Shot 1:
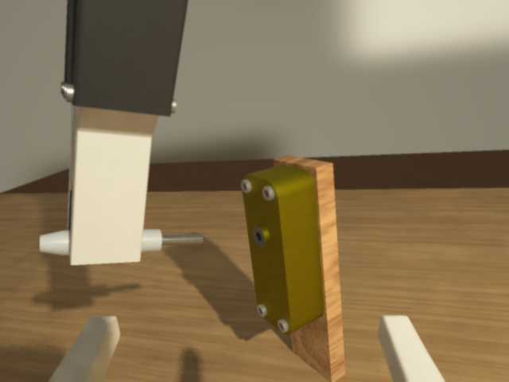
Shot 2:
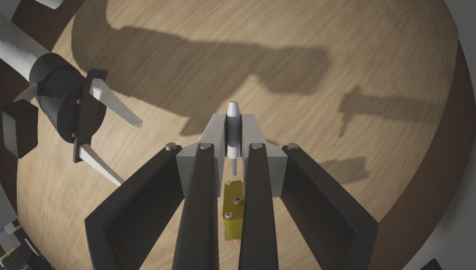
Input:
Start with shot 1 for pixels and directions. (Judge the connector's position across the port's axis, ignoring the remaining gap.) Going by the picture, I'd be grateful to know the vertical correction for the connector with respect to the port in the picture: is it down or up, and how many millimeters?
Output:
Down, 7.2 mm
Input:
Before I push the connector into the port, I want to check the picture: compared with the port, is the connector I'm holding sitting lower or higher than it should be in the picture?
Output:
higher
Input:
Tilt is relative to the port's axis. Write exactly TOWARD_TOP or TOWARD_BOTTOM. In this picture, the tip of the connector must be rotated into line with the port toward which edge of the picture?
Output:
TOWARD_TOP
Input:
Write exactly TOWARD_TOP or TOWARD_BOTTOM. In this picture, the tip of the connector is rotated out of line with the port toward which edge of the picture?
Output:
TOWARD_BOTTOM
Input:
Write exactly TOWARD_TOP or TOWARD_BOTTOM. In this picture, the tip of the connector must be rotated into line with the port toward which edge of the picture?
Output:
TOWARD_TOP
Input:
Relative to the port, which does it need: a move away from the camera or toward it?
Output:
away
